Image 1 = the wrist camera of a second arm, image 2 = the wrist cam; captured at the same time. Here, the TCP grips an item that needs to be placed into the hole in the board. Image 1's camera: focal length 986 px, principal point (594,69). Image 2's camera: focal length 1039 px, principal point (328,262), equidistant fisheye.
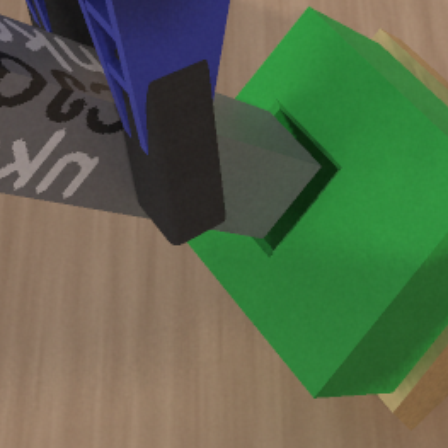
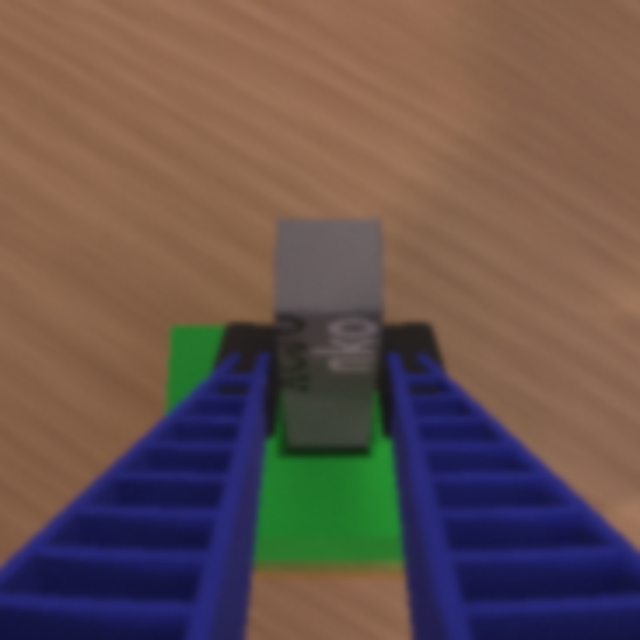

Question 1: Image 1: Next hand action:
It's lined up and straight, so slide it straight in.
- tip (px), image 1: (267,174)
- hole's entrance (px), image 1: (273,176)
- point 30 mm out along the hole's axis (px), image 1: (142,143)
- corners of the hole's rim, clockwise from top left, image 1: (276,106), (335,168), (270,249), (213,184)
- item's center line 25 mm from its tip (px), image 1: (161,145)
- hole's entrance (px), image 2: (326,411)
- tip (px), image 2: (328,410)
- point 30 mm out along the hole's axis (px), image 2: (326,354)
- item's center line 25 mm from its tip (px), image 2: (328,363)
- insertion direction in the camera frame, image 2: [0.00, 0.47, 0.88]
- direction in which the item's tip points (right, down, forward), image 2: [0.00, 0.46, 0.89]
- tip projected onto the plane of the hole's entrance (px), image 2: (328,412)
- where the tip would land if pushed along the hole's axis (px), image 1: (271,175)
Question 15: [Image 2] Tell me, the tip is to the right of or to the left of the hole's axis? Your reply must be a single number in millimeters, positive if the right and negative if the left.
0
